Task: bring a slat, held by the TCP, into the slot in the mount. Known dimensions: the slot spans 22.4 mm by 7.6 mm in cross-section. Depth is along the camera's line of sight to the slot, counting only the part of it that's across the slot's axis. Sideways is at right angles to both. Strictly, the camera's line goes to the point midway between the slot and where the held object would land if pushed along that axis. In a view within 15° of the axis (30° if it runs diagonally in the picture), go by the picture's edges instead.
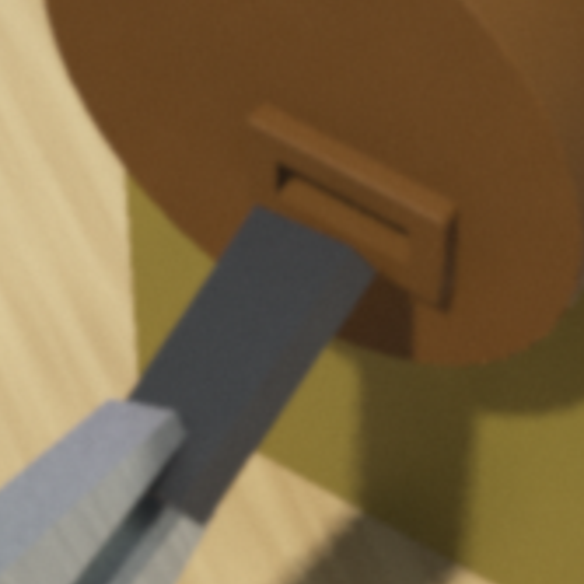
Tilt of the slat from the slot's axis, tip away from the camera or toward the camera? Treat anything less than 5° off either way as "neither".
Toward

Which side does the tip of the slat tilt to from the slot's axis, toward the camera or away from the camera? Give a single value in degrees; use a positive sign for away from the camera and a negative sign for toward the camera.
-21

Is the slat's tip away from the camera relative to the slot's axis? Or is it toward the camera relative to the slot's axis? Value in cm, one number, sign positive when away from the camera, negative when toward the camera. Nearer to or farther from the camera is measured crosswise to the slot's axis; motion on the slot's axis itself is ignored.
0.0

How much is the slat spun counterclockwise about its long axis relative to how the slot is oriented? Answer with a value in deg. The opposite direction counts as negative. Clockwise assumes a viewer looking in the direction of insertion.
26

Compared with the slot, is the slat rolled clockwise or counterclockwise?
Counterclockwise

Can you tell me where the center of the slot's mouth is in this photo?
(342, 213)

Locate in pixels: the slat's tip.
(315, 237)

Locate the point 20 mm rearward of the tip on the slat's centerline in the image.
(236, 355)

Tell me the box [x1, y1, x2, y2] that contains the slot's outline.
[276, 160, 409, 266]

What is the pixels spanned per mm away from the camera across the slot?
3.9

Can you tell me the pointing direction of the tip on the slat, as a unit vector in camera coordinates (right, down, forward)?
[0.56, -0.83, -0.02]

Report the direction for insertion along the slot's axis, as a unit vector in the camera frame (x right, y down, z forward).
[0.55, -0.76, 0.34]

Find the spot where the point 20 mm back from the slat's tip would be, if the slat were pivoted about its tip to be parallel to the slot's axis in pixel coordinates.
(237, 333)

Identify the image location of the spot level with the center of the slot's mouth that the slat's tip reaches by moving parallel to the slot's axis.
(337, 211)

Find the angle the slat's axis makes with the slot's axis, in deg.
21

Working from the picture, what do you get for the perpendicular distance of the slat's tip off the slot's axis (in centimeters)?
0.1
